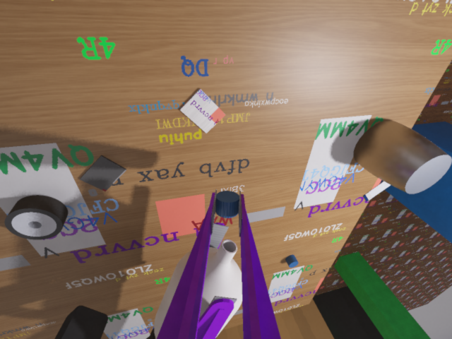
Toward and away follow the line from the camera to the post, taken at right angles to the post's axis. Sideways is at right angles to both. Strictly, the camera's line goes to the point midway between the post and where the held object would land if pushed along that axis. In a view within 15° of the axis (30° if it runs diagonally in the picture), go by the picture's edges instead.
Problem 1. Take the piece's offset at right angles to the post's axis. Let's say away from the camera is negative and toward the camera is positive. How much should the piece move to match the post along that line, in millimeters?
+21.3 mm
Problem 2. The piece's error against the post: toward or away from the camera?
Away
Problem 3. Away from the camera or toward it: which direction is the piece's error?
Away from the camera.
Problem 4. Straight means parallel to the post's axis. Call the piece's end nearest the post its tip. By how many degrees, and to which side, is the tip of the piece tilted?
20° to the right
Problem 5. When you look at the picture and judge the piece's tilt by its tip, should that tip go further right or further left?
The tip should go further left.
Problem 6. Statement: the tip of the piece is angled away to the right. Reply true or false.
true
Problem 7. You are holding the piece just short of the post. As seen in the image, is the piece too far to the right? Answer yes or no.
No
